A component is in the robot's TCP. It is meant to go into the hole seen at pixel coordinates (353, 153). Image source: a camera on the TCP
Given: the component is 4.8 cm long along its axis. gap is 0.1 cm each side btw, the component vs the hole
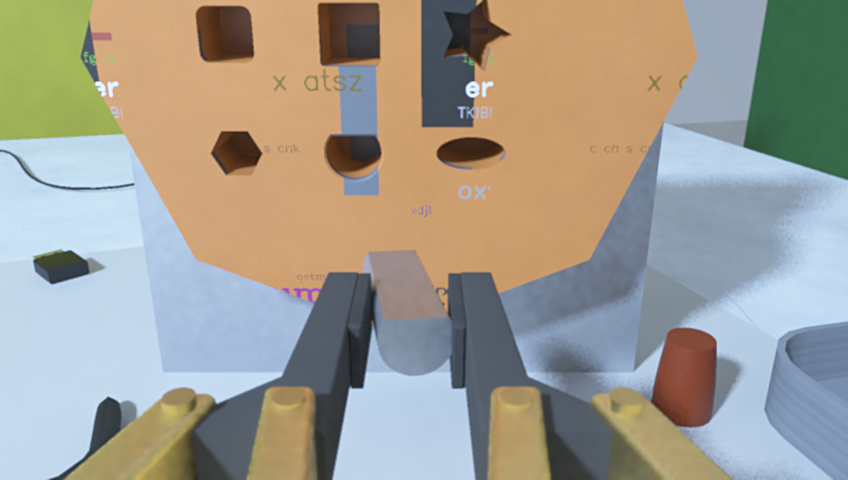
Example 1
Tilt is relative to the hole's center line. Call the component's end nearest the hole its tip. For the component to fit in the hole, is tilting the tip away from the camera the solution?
No

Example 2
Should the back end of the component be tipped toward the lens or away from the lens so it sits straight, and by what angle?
Away from the lens, 9°

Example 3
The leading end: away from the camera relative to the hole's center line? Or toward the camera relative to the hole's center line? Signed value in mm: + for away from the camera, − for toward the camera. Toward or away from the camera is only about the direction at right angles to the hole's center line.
15.8

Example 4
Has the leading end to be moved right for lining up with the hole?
No

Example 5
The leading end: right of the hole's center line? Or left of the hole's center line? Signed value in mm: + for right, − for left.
16.6
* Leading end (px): (391, 266)
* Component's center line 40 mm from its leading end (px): (411, 324)
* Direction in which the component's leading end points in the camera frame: [-0.14, -0.23, 0.96]

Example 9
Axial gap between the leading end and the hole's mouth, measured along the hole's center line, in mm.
Hard to tell when looking along the axis: probably 32 to 53 mm. A look from the side would help.
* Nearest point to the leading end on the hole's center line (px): (338, 191)
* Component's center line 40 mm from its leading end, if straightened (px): (382, 347)
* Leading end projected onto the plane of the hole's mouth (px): (397, 216)
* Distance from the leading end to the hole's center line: 22.9 mm
